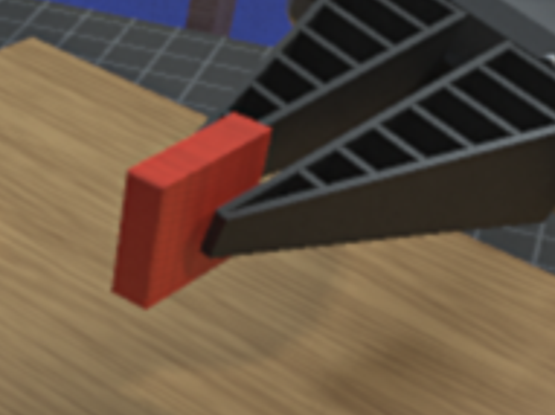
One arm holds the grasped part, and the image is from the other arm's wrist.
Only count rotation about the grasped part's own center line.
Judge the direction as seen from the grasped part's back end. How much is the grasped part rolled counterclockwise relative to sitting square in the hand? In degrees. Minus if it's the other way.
-13

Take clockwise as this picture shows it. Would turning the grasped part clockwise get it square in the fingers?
Yes

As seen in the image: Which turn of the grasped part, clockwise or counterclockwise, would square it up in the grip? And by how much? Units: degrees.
13° clockwise
